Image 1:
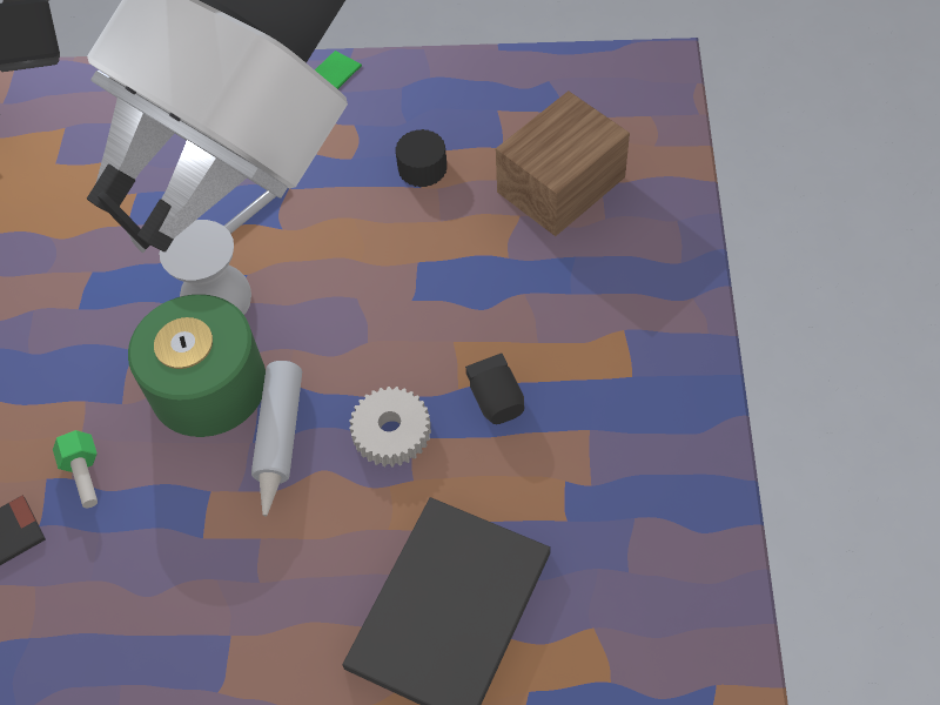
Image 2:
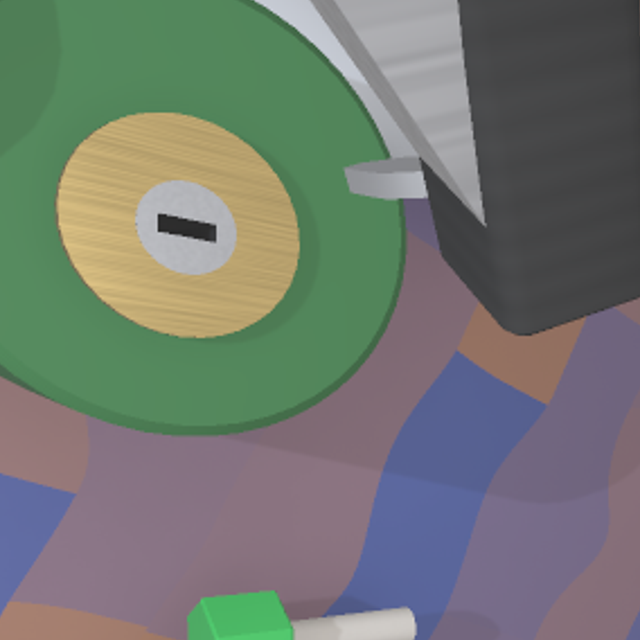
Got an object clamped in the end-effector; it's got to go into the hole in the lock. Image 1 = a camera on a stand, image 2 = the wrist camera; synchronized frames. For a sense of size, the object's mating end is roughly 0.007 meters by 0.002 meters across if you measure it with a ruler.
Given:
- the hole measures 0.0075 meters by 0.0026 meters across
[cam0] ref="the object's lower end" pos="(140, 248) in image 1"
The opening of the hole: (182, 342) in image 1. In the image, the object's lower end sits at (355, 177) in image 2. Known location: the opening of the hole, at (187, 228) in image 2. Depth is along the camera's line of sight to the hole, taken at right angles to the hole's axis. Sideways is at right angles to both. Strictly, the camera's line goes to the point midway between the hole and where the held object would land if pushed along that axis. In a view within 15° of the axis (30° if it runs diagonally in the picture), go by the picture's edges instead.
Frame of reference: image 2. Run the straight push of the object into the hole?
No. Tilt the object's rear end 22° left and 2° up in the image, pivoting on its tip. Twist it 27° clockwise, as seen from its rear end. Move the object 6.2 mm right and 1.0 mm down in the image. Then push it straight in.

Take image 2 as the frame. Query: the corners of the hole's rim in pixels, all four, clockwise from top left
(158, 212), (216, 225), (215, 242), (157, 231)

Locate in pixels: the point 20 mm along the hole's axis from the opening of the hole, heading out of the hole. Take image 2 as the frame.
(231, 221)

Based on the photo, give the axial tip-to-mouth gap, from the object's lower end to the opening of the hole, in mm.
75.3 mm

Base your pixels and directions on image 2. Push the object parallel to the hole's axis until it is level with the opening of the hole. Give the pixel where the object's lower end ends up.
(137, 218)

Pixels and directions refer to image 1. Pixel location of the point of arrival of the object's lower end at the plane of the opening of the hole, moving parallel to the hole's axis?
(180, 332)
